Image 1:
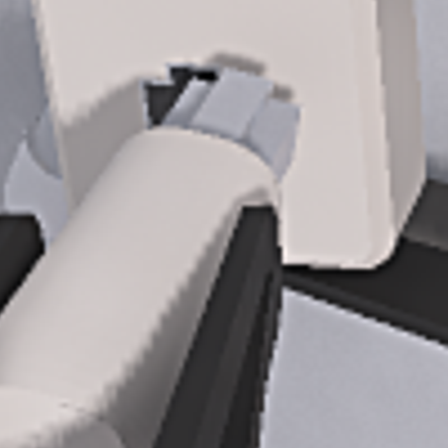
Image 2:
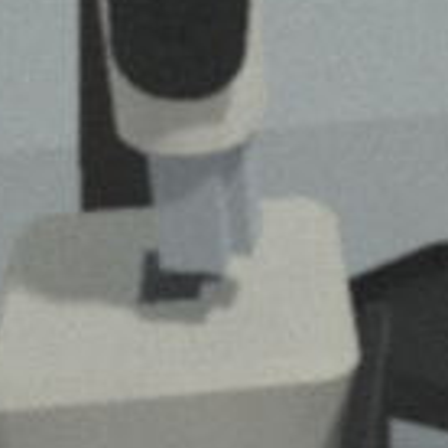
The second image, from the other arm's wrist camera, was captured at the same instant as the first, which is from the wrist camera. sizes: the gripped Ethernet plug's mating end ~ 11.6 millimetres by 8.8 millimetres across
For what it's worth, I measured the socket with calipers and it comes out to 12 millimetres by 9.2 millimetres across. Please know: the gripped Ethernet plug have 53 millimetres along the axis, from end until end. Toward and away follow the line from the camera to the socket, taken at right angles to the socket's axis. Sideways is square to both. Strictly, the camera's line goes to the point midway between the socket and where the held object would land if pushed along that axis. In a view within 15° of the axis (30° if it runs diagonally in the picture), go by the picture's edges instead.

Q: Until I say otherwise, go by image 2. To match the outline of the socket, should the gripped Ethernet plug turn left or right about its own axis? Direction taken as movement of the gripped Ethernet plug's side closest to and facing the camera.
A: right
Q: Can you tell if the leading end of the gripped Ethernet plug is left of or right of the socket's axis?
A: right
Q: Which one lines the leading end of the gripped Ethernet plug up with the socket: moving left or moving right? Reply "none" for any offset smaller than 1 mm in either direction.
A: left
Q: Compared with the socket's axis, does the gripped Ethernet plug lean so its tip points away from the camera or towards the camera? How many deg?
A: 3° away
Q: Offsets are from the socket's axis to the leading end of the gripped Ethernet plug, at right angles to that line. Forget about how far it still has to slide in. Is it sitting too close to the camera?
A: Yes
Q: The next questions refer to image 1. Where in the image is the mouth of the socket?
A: (199, 114)
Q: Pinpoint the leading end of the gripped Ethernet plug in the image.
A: (243, 118)
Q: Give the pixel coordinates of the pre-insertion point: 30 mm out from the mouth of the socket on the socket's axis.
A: (85, 263)
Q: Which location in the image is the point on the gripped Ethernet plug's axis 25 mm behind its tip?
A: (163, 250)
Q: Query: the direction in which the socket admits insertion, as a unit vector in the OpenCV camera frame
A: [0.18, -0.41, 0.89]
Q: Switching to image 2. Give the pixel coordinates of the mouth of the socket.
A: (171, 274)
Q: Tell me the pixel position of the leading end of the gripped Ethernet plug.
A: (207, 242)
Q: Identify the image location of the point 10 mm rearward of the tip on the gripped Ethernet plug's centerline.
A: (199, 161)
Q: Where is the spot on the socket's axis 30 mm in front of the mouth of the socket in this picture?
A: (145, 32)
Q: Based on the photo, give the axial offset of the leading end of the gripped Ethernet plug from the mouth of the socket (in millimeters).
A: 9.0
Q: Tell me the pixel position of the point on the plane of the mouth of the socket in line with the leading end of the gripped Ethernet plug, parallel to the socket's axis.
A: (213, 312)
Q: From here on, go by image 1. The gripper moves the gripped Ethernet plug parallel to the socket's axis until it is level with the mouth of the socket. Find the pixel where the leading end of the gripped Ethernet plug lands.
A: (271, 79)
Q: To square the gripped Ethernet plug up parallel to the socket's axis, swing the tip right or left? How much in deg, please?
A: 2° right
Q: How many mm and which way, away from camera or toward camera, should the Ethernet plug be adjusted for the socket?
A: 9.2 mm away from the camera.
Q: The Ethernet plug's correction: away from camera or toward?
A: Away from the camera.
